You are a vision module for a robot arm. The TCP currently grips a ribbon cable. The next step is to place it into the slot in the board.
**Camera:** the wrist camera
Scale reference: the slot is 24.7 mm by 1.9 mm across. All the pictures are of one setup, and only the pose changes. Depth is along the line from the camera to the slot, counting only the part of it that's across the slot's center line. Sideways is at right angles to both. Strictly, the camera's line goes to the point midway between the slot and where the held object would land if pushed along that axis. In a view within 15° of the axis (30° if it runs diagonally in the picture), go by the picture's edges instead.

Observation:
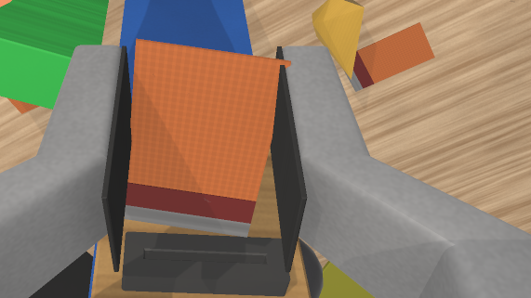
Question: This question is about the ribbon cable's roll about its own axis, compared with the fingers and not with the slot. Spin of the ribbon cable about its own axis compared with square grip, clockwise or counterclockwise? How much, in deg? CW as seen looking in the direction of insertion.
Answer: 5.5° clockwise
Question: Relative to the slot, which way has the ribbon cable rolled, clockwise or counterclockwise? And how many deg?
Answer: 7.2° clockwise
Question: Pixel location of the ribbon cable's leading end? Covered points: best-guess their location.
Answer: (185, 226)
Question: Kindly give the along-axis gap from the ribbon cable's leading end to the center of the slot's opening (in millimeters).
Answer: 10

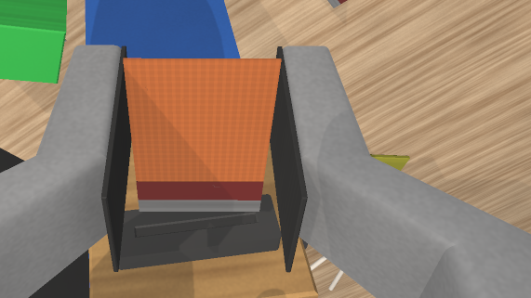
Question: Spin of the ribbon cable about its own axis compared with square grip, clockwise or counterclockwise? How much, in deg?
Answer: 0.0°
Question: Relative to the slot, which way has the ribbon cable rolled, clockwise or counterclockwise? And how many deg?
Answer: 8.0° clockwise
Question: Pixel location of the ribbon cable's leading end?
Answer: (199, 210)
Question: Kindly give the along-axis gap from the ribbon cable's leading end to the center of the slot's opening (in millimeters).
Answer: 6

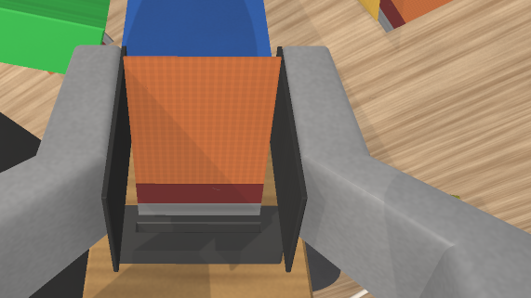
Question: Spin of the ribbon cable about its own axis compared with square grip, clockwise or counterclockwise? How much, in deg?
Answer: 0.0°
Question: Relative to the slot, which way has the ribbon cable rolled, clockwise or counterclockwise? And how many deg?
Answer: 0.0°
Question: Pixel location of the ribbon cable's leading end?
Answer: (199, 213)
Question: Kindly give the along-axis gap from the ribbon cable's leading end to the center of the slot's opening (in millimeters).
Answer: 5

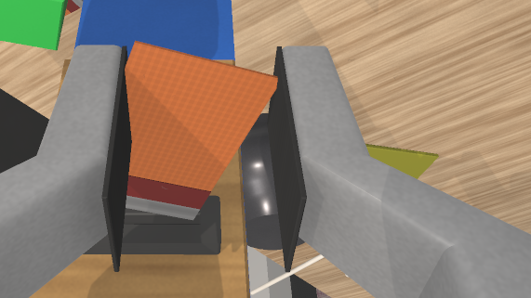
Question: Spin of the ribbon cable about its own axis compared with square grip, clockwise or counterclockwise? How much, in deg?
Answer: 0.9° counterclockwise
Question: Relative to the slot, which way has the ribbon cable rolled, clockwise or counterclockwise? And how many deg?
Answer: 0.0°
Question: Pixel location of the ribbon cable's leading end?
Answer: (135, 208)
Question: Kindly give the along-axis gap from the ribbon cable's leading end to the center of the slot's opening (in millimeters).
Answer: 5

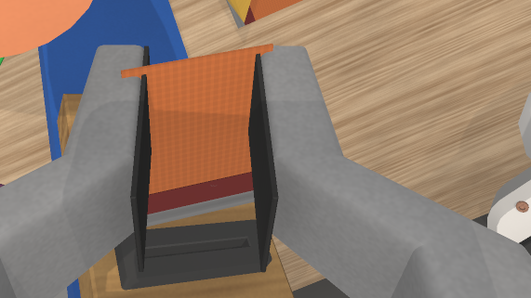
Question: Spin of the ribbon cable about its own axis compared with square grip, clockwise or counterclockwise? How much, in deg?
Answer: 15.2° counterclockwise
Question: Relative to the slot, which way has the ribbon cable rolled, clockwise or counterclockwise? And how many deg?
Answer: 0.4° clockwise
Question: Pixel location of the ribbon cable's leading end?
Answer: (196, 213)
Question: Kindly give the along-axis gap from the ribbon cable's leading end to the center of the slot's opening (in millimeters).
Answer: 15

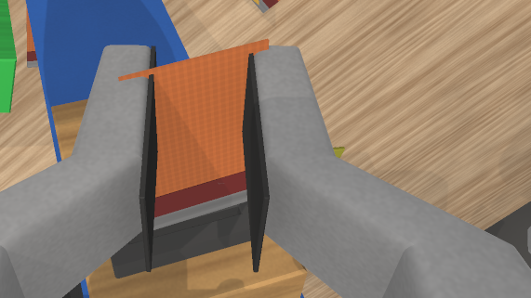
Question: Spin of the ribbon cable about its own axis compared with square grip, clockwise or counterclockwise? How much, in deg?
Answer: 17.7° counterclockwise
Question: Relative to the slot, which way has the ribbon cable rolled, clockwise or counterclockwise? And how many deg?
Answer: 0.3° clockwise
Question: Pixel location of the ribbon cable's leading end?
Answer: (206, 212)
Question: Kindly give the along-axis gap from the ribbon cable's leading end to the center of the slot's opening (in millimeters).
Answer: 10

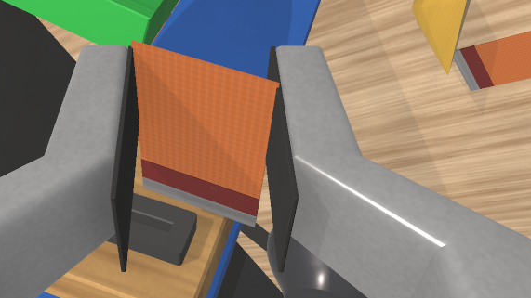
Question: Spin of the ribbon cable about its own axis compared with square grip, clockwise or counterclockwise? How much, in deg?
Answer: 21.6° clockwise
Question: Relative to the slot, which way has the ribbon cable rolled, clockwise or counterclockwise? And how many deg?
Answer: 1.4° clockwise
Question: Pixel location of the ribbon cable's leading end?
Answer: (198, 205)
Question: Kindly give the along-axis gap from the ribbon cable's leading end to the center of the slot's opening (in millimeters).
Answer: 10

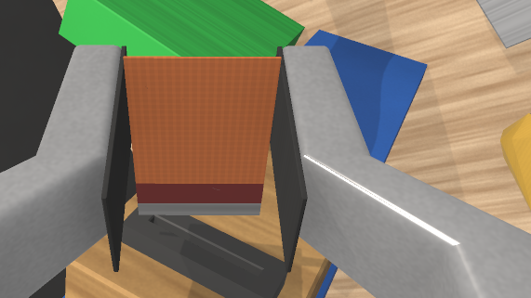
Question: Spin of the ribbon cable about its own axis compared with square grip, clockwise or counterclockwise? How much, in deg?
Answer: 0.0°
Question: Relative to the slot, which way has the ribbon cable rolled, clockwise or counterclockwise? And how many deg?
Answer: 29.9° counterclockwise
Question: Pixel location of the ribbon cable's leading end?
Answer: (199, 213)
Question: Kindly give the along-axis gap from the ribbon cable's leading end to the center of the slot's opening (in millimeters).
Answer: 7
